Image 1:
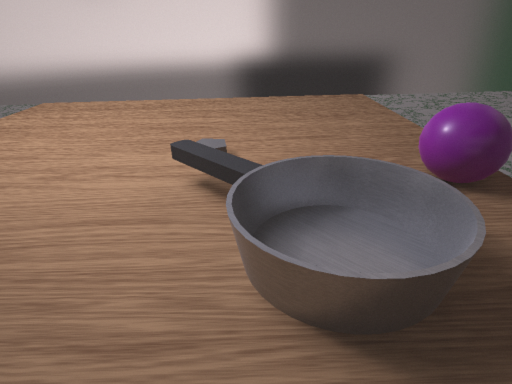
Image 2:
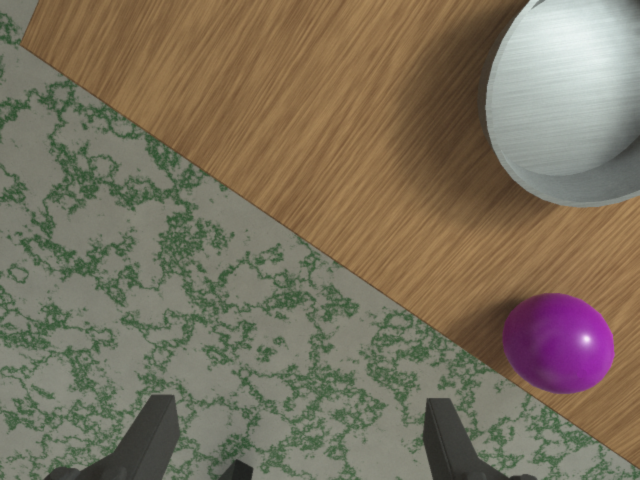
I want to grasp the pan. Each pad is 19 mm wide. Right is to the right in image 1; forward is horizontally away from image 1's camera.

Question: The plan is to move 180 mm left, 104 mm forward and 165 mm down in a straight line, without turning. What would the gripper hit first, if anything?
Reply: The pan
